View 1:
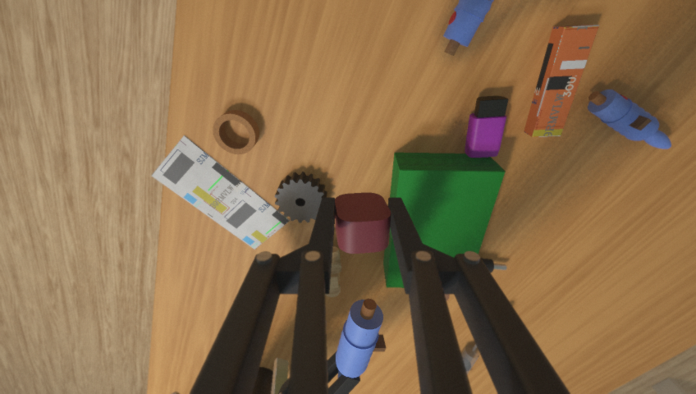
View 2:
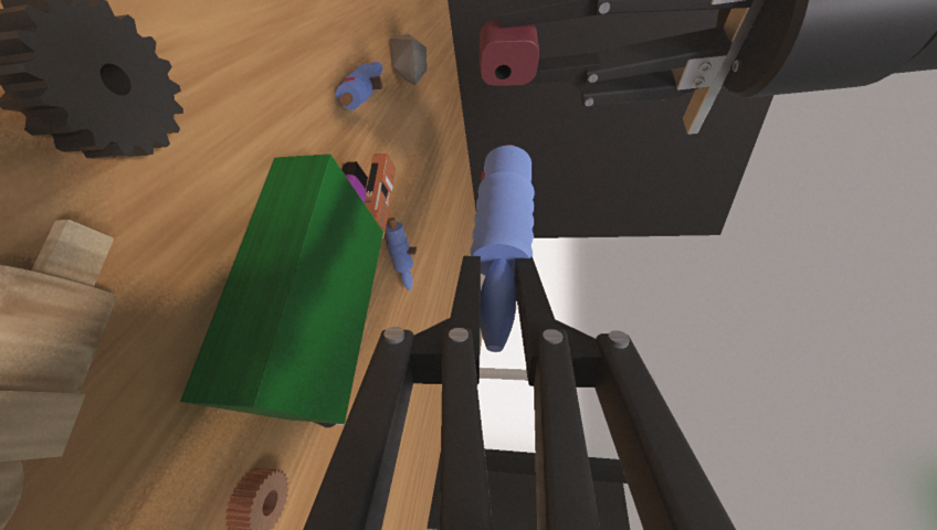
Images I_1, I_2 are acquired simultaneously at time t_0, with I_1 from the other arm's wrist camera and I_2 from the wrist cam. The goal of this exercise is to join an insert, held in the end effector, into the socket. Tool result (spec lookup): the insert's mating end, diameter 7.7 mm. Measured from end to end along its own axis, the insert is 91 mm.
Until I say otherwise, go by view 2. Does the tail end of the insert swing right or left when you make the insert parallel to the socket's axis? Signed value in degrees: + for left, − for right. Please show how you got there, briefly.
Tip at (508, 151)
50 mm back along its center line: (502, 241)
If it were straight, that would be at (516, 254)
The difference has a component of 12.9 px left
At about 2.76 px/mm, that's 12.9 / 2.76 = 4.7 mm
Its tail end leans asin(4.7 / 50) = 5° that way, so its tip points right
=> -5
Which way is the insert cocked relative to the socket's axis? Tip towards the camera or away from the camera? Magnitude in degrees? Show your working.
If it were straight, the insert would be seen about 48° from end-on
It's seen about 38° from end-on
Its tail end leans 48 - 38 = 10° towards the camera, so its tip points away from the camera
=> Away, 10°
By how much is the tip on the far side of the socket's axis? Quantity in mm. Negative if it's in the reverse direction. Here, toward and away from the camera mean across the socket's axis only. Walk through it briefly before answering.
View 2: tip at (508, 151), socket at (503, 72)
View 1: tip at (369, 304), socket at (368, 232)
Let g be the gap along the axis, d the offset away from view 2's camera, and s the offset to the right in view 2
s ≈ 0.0 mm
In view 2 it looks 30.8 mm out along the axis: 0.61 g + 0.79 d = 30.8
In view 1 it looks 39.6 mm out along the axis: 0.84 g - 0.04 d + 0.55 s = 39.6
Solving: g = 47.3 mm, d = 2.5 mm
=> +2.5
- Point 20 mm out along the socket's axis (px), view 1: (367, 264)
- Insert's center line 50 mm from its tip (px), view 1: (353, 353)
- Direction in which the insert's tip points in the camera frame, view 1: [0.17, -0.84, -0.52]
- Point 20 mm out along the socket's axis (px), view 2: (505, 101)
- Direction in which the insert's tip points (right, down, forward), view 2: [0.11, -0.81, 0.58]
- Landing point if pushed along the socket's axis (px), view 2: (503, 76)
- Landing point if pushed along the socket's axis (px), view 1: (372, 231)
